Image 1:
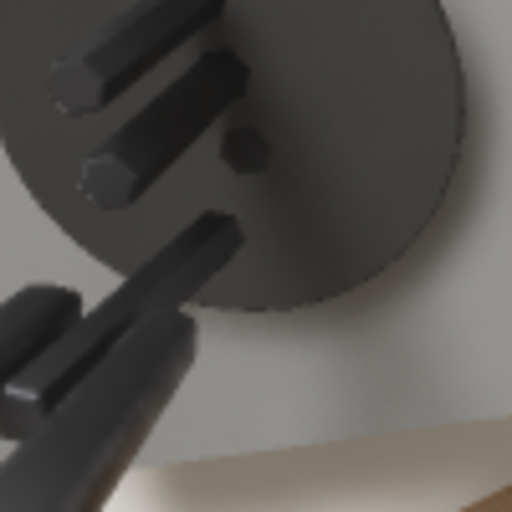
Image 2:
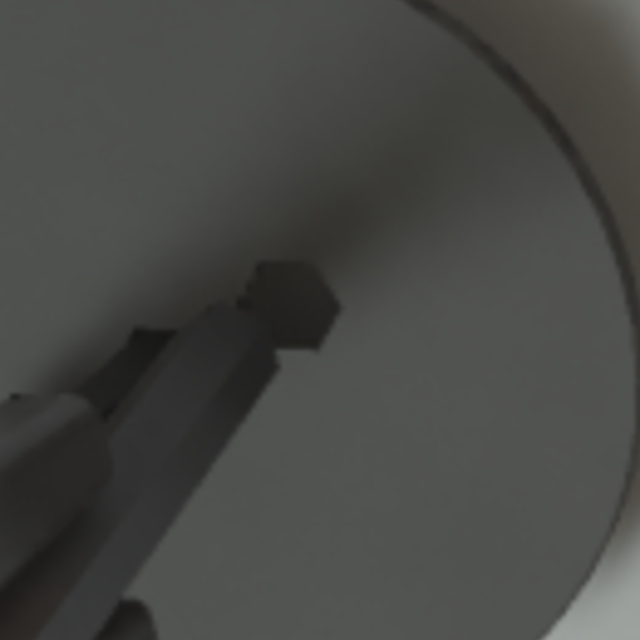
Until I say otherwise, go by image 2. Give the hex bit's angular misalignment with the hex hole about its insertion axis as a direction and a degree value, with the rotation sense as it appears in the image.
clockwise 22 deg

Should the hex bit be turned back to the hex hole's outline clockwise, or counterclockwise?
counterclockwise

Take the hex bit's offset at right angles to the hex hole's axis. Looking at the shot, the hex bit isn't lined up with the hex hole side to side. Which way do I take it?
Left

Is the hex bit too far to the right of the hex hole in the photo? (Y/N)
Y

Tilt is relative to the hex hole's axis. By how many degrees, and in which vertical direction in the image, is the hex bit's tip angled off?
5° up

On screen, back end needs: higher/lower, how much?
Higher, 5°

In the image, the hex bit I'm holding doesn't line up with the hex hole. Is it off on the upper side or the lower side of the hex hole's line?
upper
